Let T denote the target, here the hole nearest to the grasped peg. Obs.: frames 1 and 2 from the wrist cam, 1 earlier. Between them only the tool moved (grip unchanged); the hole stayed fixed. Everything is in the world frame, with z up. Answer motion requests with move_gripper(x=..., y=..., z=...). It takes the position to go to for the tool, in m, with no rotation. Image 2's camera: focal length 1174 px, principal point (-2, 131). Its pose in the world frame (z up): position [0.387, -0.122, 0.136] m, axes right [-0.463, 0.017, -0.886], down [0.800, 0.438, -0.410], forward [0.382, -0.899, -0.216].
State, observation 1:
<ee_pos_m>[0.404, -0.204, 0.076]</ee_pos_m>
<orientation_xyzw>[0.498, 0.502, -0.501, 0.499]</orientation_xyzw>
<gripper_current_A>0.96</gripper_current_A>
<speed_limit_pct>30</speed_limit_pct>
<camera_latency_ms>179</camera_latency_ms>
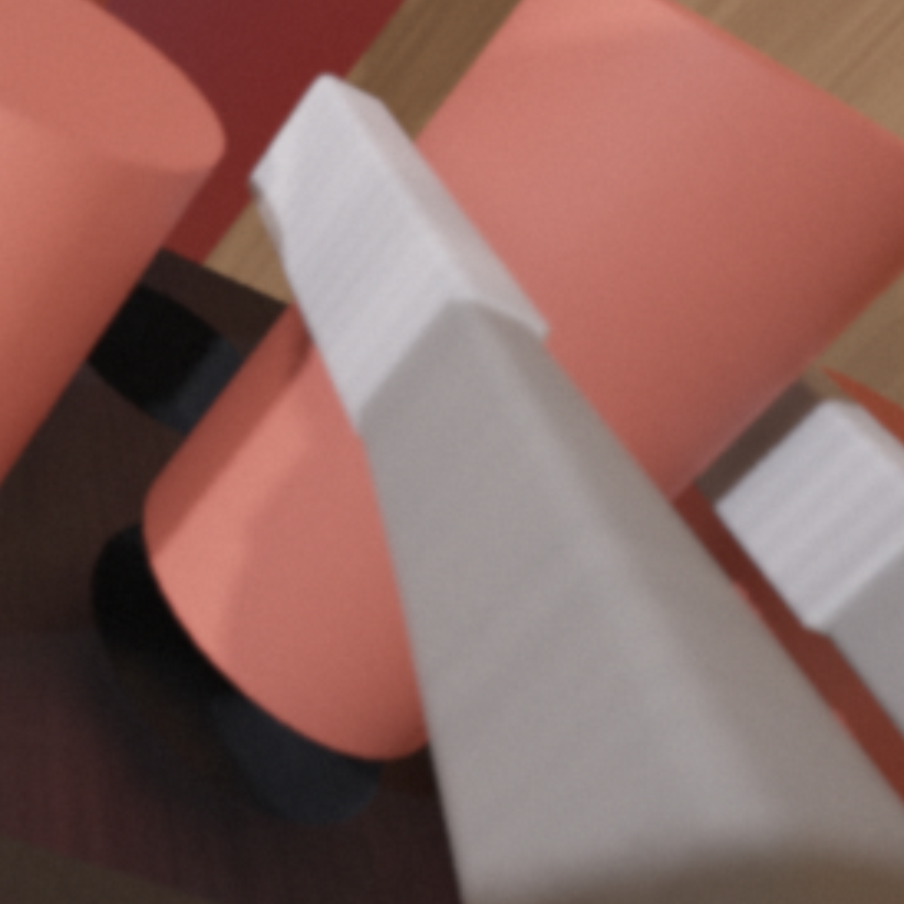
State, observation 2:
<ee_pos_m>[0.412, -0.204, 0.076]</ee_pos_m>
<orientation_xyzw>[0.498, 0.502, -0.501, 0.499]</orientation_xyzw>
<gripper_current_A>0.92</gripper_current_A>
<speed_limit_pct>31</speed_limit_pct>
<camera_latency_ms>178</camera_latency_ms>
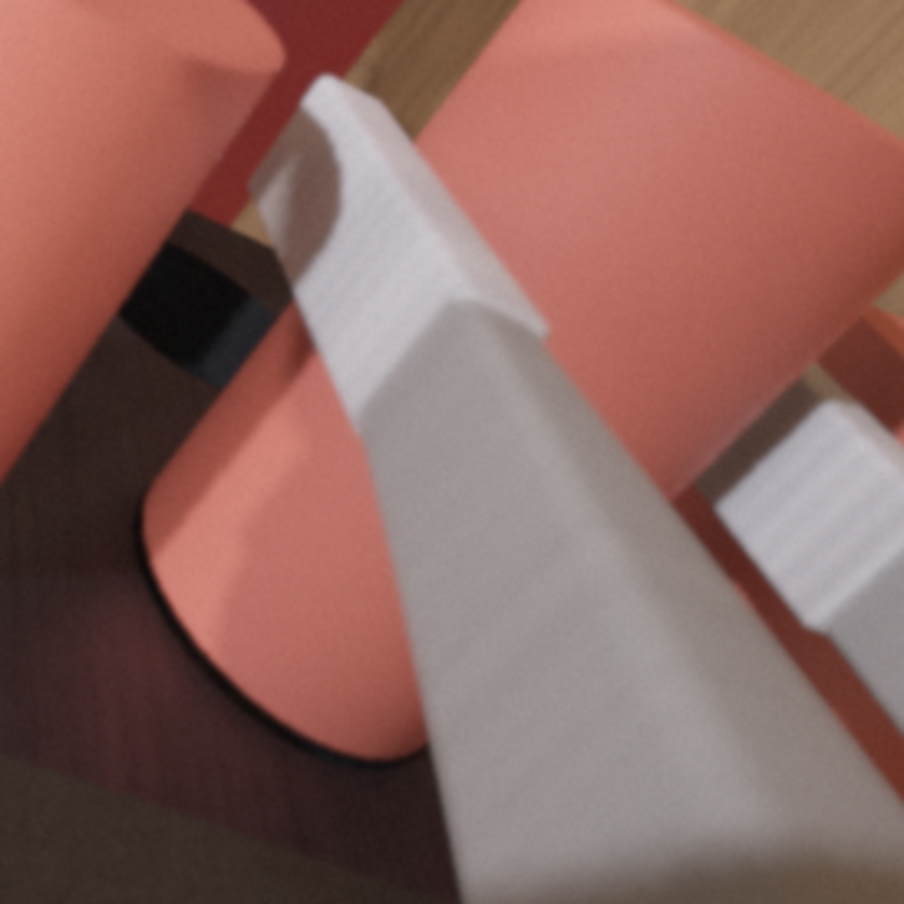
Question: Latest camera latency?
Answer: 178 ms
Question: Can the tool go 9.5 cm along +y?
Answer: move_gripper(x=0.412, y=-0.109, z=0.076)
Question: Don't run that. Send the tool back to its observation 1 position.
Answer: move_gripper(x=0.404, y=-0.204, z=0.076)
